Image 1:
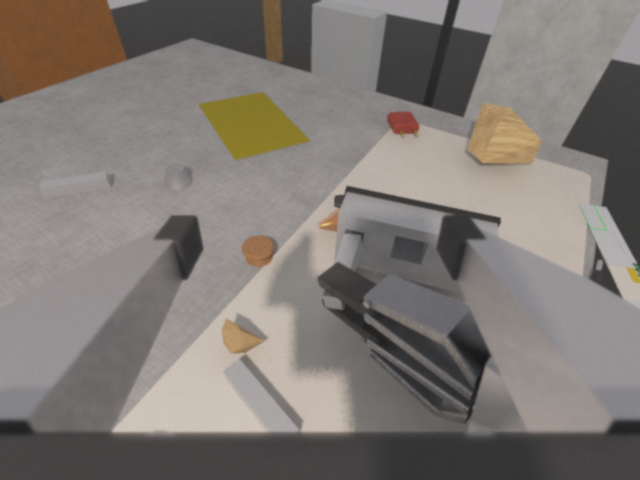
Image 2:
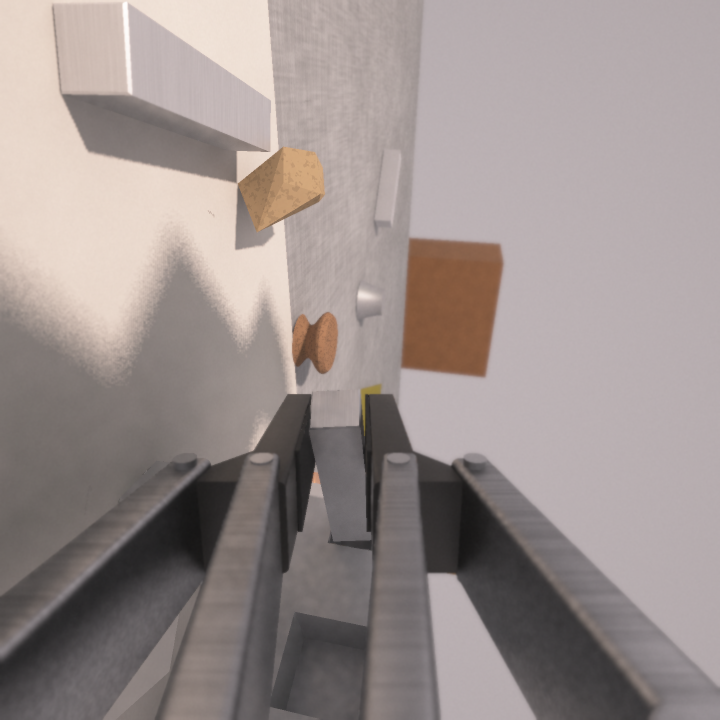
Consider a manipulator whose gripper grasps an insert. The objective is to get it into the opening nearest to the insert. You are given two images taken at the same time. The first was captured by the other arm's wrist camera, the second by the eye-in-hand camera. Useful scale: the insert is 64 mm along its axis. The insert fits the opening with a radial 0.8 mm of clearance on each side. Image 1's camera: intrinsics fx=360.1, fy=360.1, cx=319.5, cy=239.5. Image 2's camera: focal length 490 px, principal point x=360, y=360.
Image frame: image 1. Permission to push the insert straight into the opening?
Not yet. Twist the insert 12 degrees clockwise, as seen from its rear end. Then slide it straight in.
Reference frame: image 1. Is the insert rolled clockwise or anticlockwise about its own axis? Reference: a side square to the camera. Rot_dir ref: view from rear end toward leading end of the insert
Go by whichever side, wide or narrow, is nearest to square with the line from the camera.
Anticlockwise
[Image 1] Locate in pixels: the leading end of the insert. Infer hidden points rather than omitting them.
x=353, y=240
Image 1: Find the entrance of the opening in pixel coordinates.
x=353, y=237
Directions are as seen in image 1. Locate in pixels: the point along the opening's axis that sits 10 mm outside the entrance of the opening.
x=351, y=246
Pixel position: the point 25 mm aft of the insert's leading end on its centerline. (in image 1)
x=346, y=262
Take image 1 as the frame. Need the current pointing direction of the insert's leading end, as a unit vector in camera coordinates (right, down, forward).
[0.29, -0.70, 0.66]
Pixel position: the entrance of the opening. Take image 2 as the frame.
x=354, y=525
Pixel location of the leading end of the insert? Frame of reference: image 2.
x=352, y=523
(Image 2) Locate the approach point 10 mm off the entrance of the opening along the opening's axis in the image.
x=352, y=512
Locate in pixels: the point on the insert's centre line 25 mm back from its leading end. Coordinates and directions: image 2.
x=347, y=485
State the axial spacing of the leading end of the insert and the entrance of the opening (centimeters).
0.22
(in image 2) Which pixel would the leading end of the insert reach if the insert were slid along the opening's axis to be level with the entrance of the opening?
x=353, y=526
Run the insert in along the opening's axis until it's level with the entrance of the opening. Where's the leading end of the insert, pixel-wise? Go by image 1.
x=354, y=238
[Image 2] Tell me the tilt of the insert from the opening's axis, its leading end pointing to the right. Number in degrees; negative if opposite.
+1
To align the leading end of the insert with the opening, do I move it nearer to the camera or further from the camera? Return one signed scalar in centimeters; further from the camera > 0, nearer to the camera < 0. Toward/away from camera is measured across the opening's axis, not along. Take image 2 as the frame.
+0.01
